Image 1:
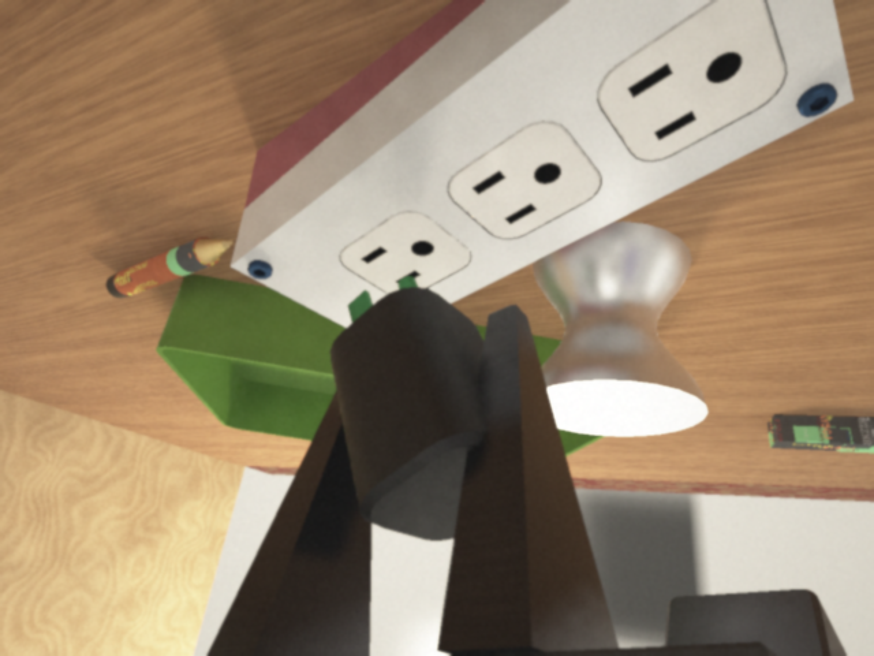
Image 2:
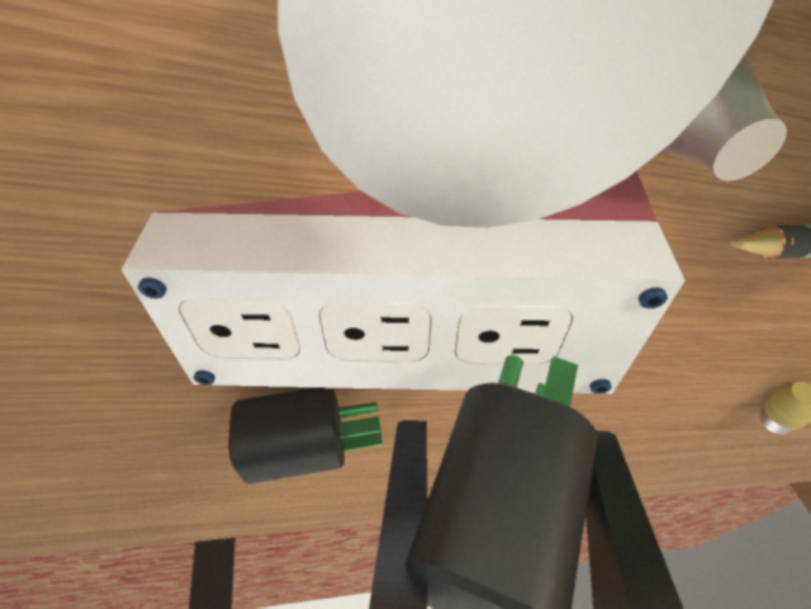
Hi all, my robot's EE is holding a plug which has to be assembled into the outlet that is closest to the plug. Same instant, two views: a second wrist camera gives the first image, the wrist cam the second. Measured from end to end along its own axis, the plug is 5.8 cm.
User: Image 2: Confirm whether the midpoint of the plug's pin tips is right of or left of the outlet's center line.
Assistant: right

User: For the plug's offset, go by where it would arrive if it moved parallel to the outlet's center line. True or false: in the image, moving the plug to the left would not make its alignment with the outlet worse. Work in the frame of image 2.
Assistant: True

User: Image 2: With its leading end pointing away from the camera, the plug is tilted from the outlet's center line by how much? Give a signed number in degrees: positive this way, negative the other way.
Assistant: +6

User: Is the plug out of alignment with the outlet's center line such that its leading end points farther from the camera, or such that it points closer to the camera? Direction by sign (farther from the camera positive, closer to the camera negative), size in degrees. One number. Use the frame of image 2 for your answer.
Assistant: +6

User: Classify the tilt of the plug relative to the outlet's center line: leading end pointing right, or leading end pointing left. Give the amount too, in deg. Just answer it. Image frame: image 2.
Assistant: right, 19 degrees

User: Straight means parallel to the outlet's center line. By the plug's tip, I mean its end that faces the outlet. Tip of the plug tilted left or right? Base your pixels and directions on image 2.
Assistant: Right
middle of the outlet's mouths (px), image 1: [405, 258]
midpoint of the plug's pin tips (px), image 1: [389, 297]
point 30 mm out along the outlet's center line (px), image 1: [404, 360]
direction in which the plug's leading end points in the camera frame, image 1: [-0.28, -0.66, 0.69]
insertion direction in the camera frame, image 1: [-0.02, -0.84, 0.54]
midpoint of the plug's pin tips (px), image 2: [537, 367]
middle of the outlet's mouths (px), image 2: [510, 337]
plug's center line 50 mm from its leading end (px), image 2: [485, 570]
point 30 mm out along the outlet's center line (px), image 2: [526, 443]
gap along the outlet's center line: 9.5 mm
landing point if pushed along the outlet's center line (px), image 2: [531, 337]
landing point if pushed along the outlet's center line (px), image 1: [390, 268]
